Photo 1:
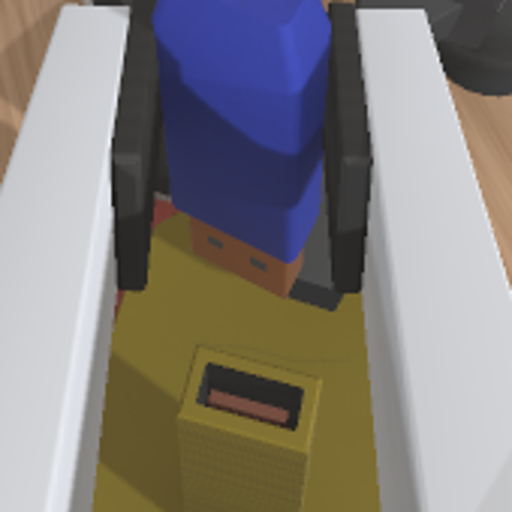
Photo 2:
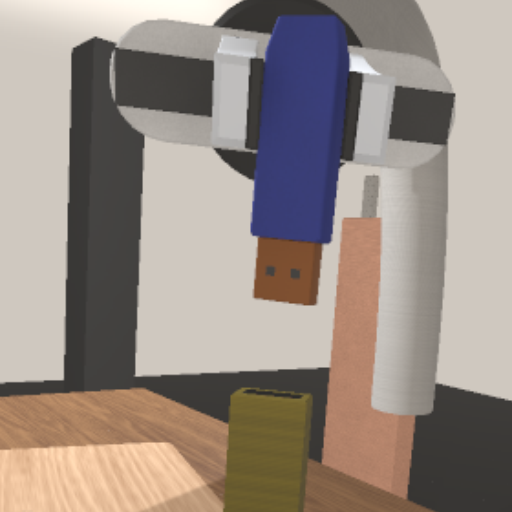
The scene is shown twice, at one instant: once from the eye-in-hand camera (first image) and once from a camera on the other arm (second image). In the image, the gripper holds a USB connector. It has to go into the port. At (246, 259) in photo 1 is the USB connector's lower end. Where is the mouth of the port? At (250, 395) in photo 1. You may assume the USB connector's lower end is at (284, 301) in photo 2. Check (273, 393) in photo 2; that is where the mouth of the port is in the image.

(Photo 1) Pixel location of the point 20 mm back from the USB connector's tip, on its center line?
(244, 169)

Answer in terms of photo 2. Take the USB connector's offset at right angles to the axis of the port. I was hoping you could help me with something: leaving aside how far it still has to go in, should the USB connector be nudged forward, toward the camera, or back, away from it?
back

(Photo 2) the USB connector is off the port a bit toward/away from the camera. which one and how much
toward, 7.6 mm

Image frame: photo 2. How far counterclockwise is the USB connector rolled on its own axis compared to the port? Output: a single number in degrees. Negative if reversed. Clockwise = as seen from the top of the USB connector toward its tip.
-13

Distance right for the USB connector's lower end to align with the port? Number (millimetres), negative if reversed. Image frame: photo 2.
-1.0

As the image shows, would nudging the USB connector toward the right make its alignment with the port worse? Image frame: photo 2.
Yes

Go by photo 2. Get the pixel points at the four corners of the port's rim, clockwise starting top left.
(241, 392), (247, 389), (303, 394), (299, 399)

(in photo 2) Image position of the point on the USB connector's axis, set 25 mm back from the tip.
(297, 171)

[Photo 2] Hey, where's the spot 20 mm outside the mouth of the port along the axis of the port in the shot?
(279, 300)

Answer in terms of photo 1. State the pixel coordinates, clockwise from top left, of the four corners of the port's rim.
(206, 361), (305, 388), (296, 431), (195, 403)

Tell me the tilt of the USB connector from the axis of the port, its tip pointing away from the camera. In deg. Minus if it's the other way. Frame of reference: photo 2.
1

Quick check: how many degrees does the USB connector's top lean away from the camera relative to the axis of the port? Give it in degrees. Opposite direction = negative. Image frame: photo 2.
-1

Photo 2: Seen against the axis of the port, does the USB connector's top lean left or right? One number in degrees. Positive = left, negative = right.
-1

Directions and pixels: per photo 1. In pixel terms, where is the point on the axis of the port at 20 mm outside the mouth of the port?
(252, 329)

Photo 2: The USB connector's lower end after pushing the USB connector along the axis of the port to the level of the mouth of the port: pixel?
(277, 401)

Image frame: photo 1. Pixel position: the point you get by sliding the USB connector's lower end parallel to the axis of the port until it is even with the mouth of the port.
(245, 330)

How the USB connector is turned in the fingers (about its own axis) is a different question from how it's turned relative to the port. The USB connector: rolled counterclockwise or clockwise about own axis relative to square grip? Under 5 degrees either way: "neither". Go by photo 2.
Clockwise

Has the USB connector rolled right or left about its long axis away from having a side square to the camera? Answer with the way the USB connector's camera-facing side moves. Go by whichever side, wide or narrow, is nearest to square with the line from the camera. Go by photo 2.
Left
